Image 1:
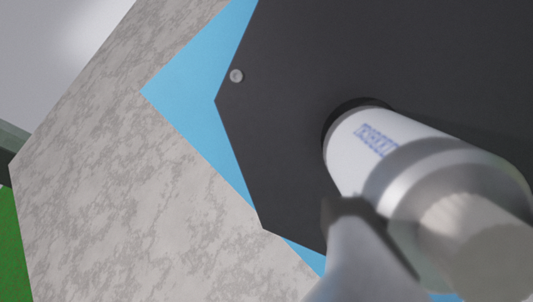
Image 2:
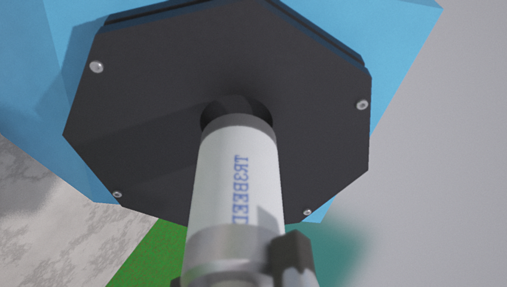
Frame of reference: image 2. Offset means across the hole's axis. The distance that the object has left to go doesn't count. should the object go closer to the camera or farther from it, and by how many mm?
farther from the camera, 1.9 mm

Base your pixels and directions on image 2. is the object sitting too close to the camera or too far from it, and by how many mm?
too close to the camera, 1.9 mm

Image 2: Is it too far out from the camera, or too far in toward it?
Too far in toward the camera, 1.9 mm.

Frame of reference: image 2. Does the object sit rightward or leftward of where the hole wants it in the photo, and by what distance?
Rightward, 1.1 mm
